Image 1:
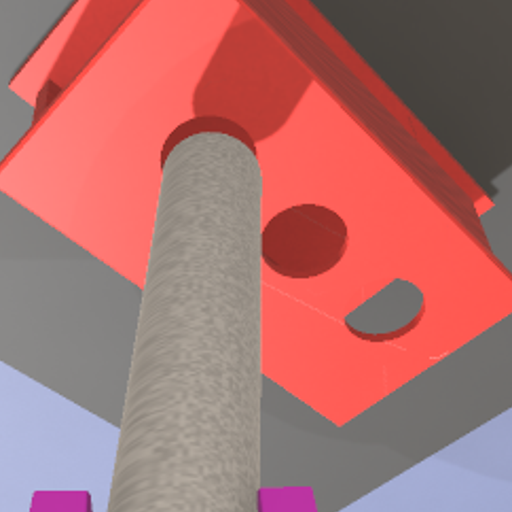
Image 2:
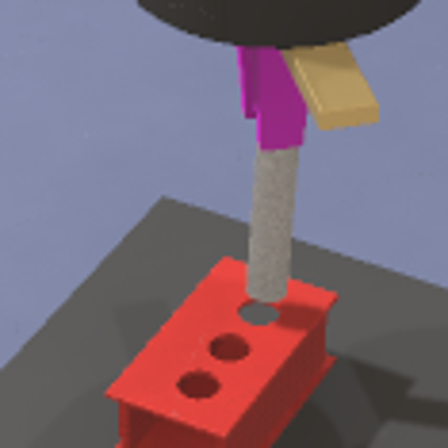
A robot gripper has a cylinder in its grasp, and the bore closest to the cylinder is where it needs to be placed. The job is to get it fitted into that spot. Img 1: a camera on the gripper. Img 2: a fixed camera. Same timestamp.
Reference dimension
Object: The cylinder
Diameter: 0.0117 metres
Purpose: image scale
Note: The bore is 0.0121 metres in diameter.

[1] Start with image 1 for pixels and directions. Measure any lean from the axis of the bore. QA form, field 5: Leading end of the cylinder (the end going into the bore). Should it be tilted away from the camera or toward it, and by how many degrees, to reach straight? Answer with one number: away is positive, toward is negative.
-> -5°
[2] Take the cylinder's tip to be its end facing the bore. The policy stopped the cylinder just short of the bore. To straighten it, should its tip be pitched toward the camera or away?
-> Its tip should be pitched toward the camera.
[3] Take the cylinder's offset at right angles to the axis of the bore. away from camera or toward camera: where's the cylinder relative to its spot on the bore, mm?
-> toward camera, 2.0 mm
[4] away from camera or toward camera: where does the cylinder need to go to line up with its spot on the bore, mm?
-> away from camera, 2.0 mm
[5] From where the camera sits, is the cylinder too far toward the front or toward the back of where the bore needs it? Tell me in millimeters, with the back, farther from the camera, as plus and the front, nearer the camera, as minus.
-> -2.0 mm
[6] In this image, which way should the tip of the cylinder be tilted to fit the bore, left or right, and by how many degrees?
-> Left, 4 degrees
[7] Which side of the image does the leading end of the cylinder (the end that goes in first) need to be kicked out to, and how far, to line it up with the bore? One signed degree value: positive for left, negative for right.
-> 4°
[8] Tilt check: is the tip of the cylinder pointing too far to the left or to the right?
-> right
